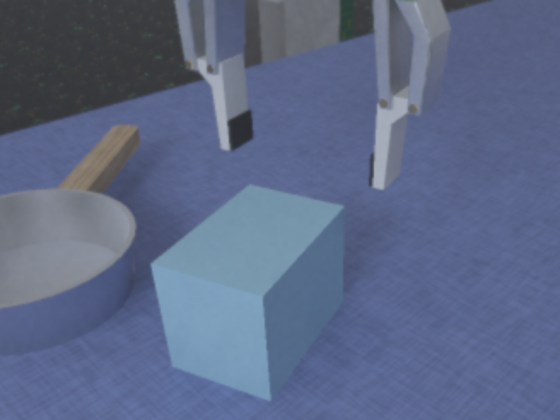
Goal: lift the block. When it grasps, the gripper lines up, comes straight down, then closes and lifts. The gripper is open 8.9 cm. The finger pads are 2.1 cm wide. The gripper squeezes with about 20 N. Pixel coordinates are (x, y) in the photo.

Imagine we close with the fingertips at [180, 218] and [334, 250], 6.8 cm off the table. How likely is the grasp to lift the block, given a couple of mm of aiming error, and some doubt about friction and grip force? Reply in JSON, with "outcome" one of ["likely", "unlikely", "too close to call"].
{"outcome": "too close to call"}
